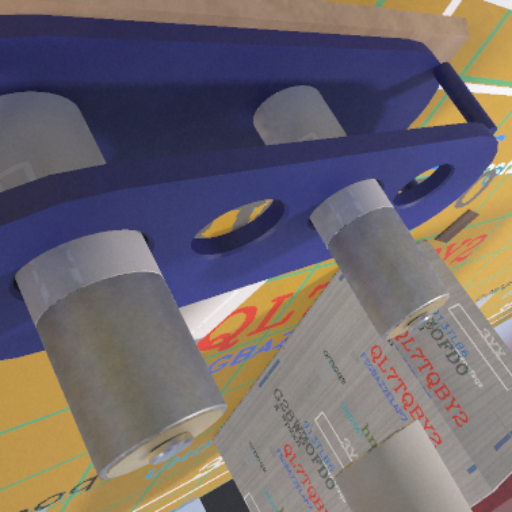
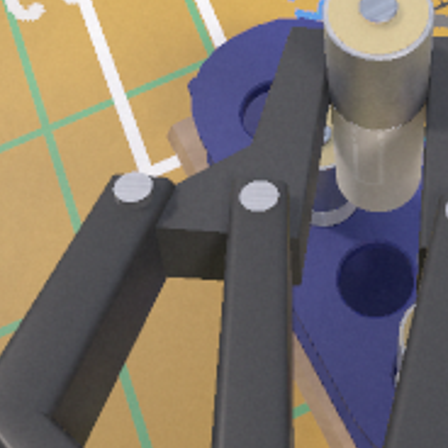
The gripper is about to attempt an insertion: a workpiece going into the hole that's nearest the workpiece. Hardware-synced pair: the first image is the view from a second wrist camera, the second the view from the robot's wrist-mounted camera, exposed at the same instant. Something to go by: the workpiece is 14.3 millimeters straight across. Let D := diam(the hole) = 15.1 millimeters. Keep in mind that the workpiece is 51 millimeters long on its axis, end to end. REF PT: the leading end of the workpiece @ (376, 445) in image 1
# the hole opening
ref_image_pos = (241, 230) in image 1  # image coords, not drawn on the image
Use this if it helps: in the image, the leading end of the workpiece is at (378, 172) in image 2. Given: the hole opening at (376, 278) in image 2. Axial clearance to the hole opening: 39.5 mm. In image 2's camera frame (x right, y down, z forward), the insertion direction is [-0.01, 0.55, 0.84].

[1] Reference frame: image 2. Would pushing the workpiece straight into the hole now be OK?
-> Not yet. Move the workpiece 4.5 mm nearer to the camera. Then guide it straight in.
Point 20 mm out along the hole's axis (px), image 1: (300, 336)
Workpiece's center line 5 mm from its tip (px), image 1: (393, 476)
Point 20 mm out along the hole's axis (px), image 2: (376, 241)
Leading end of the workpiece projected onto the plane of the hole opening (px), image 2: (378, 256)
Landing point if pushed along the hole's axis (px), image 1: (256, 233)
